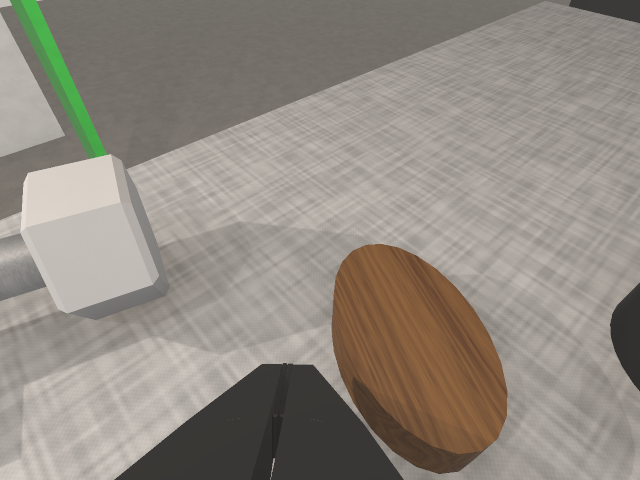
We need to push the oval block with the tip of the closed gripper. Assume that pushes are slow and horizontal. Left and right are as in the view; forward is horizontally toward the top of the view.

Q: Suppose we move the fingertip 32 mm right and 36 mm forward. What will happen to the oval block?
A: It slides, and turns clockwise by about 20° (seen from above).

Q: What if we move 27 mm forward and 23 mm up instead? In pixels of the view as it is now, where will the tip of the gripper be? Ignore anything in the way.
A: (288, 278)

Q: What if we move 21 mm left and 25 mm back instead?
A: (214, 458)

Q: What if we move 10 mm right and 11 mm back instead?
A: (314, 412)

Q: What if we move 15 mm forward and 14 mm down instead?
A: (291, 357)

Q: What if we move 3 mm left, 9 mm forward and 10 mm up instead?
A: (279, 342)

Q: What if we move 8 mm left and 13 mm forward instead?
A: (267, 345)

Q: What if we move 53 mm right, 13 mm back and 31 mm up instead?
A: (474, 379)
